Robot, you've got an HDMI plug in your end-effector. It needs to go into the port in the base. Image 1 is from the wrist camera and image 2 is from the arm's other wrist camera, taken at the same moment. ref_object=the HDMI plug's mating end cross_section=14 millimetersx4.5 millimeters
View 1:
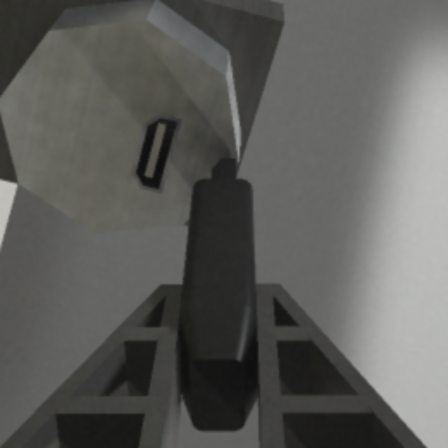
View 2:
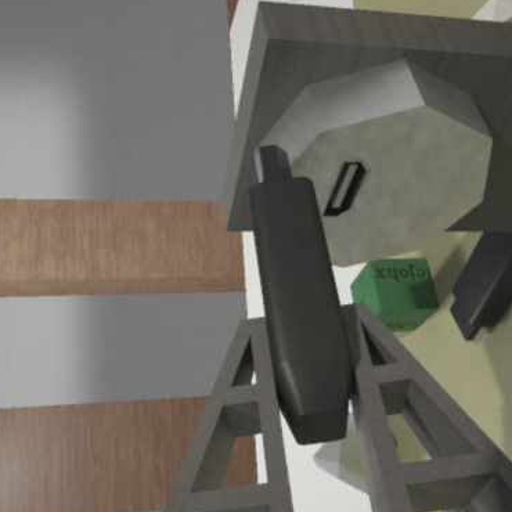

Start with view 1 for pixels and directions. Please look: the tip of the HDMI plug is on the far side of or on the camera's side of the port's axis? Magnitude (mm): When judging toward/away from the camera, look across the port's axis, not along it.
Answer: 5.5 mm to the far side
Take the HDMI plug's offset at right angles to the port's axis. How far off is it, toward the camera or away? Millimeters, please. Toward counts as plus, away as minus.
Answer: -5.5 mm
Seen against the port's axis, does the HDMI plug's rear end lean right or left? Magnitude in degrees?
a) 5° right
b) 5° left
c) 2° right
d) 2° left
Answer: c
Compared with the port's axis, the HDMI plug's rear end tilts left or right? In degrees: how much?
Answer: 2° right
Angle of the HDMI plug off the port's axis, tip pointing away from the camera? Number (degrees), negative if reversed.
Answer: 0
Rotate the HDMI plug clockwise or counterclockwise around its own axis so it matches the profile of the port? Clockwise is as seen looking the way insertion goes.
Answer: Clockwise
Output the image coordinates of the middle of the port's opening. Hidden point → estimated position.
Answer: x=154, y=152
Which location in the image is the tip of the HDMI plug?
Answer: x=224, y=191
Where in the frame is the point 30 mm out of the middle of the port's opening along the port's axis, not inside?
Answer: x=126, y=260
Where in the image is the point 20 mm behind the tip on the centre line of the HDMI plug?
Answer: x=221, y=263
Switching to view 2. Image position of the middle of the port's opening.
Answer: x=345, y=190
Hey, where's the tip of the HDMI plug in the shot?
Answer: x=275, y=173
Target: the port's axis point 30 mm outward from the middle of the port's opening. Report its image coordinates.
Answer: x=388, y=335
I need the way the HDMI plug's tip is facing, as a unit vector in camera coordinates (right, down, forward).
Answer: [-0.11, -0.83, 0.55]
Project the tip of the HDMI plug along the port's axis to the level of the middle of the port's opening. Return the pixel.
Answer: x=275, y=172
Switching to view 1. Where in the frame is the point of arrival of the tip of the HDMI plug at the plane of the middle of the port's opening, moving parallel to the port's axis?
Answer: x=224, y=190
